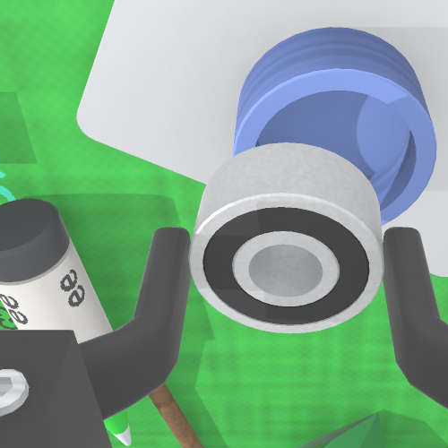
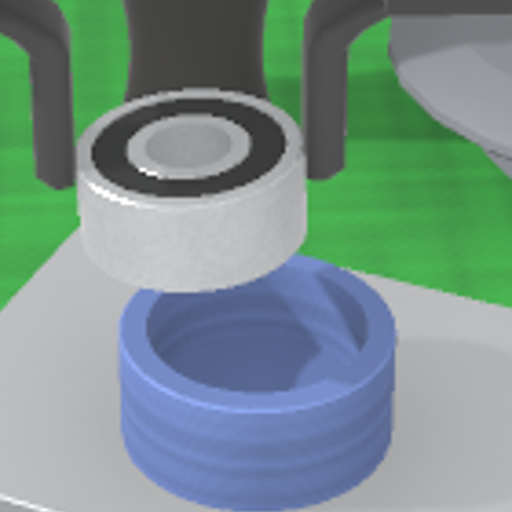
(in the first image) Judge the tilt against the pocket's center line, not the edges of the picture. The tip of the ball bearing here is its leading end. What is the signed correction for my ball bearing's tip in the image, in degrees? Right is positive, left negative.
-3°
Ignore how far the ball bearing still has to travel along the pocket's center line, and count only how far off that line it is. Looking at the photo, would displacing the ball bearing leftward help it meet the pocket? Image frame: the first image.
No
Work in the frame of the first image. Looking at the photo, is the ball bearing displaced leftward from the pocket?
Yes
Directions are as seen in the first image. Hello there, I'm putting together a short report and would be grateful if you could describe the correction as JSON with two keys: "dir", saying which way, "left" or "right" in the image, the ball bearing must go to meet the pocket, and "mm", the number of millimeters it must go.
{"dir": "right", "mm": 7.7}
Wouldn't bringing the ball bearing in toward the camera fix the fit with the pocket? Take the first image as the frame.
No
